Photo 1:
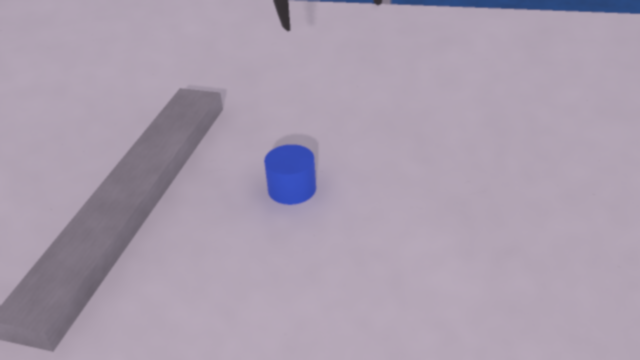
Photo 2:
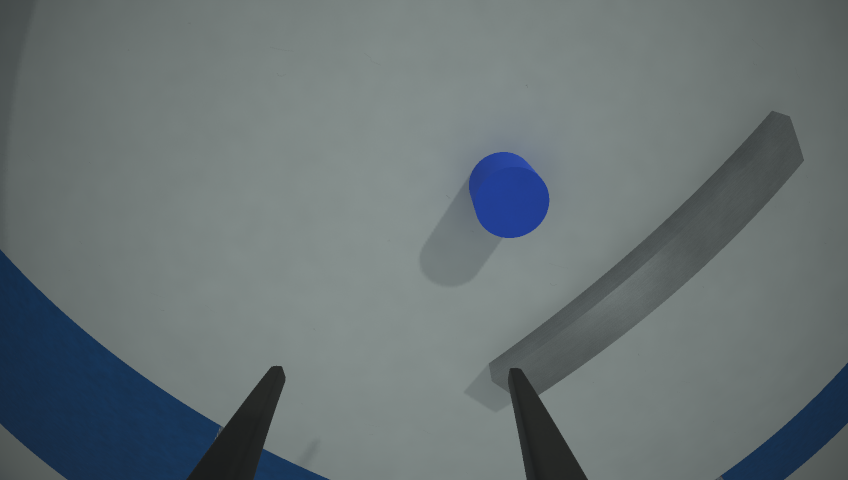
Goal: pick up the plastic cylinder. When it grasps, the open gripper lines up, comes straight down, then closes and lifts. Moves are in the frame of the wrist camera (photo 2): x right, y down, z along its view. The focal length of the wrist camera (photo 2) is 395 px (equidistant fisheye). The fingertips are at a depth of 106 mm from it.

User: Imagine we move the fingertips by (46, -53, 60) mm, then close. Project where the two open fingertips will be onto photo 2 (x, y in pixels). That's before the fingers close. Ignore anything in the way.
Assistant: (436, 206) and (582, 206)

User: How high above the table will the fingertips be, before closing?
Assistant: 35 mm

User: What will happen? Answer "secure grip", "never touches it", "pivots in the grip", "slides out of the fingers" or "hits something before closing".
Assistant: never touches it

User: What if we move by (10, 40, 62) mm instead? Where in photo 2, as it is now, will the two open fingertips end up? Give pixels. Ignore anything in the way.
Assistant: (355, 412) and (497, 411)

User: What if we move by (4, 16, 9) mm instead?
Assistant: (310, 411) and (513, 411)
